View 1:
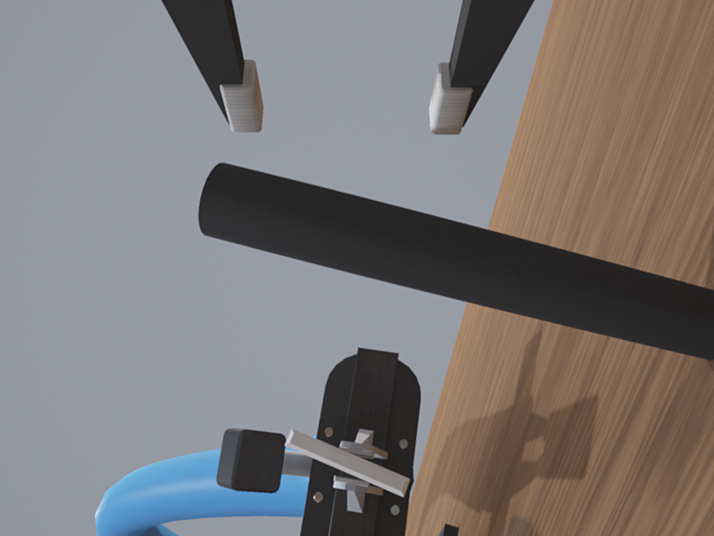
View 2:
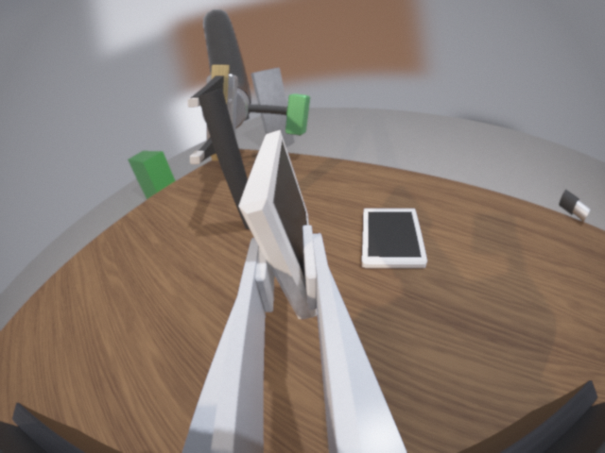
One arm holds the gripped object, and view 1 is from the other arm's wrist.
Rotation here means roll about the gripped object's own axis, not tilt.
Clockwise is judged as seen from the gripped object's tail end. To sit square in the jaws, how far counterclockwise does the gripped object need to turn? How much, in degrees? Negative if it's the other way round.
-13
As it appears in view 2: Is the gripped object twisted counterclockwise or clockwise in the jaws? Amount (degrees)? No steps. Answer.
13° counterclockwise
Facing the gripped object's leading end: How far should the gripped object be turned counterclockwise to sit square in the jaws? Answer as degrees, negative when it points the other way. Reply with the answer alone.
13
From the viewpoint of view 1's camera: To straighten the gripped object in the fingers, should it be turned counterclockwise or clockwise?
Counterclockwise
